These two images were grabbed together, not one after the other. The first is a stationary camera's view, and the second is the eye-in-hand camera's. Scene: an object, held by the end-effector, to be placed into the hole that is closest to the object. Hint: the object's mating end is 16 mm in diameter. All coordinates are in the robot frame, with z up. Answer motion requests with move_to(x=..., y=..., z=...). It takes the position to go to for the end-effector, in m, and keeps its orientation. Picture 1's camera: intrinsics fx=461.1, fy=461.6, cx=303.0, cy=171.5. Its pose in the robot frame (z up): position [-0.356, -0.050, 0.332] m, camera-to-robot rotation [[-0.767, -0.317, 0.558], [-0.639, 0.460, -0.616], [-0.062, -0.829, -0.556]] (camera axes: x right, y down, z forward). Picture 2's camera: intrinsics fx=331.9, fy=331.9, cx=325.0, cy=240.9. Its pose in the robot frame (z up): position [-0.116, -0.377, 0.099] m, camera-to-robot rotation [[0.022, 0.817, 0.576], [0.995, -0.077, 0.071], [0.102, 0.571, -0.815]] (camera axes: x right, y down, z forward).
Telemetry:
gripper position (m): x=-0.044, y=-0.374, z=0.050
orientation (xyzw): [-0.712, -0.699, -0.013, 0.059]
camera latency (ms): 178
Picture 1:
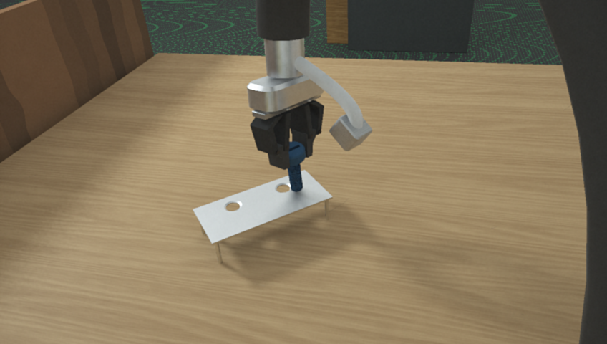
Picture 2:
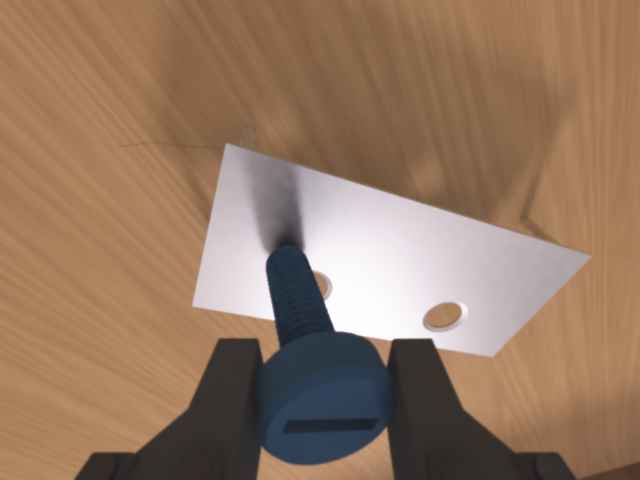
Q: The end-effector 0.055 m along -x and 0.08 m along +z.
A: move_to(x=-0.099, y=-0.374, z=0.130)
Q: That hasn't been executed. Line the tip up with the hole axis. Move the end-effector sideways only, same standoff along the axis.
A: move_to(x=-0.027, y=-0.367, z=0.050)
